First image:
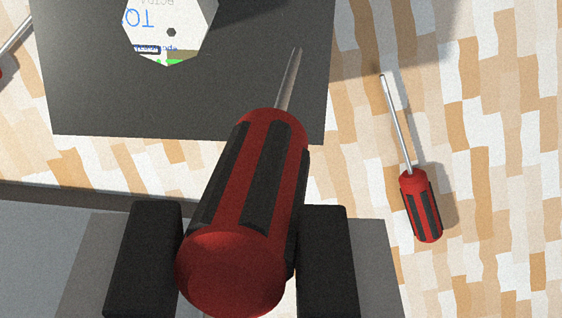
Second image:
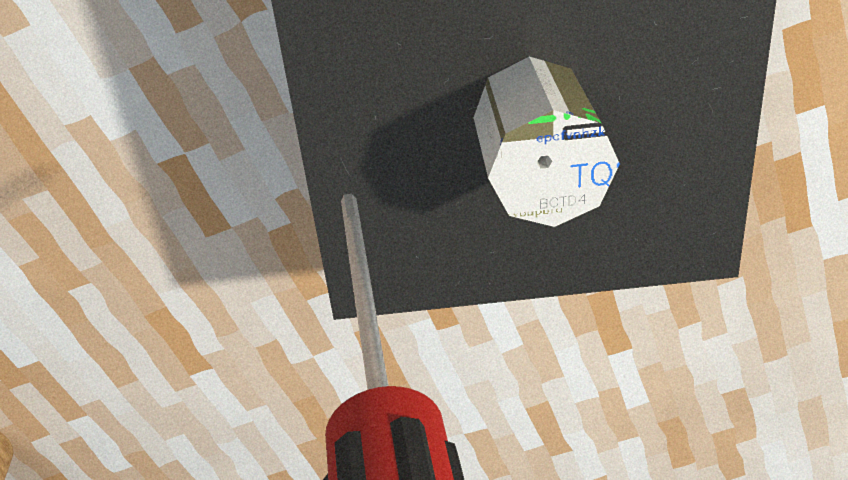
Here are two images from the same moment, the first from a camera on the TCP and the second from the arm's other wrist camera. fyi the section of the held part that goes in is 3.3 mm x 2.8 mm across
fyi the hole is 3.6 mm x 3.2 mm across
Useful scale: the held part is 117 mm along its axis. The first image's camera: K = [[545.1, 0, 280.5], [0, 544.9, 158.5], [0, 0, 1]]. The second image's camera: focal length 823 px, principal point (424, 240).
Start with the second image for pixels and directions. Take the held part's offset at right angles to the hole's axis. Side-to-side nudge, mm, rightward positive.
43.5 mm
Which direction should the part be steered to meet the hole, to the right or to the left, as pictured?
It should be steered to the right.
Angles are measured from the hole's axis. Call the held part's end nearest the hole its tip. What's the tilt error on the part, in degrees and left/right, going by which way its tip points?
6° left
